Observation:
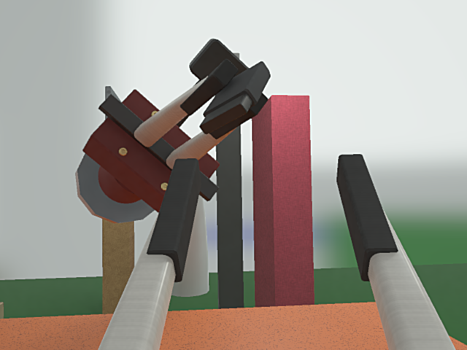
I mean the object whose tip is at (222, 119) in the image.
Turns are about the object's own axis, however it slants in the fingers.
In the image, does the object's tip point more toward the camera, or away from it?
Toward

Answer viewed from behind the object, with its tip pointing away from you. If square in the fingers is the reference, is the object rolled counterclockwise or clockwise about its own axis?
Counterclockwise

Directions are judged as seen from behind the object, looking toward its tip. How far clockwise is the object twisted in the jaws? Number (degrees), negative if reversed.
-12.0

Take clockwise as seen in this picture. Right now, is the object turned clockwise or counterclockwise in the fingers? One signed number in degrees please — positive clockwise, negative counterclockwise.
12.0

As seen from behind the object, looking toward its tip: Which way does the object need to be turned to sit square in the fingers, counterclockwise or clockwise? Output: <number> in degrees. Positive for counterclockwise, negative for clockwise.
-12.0
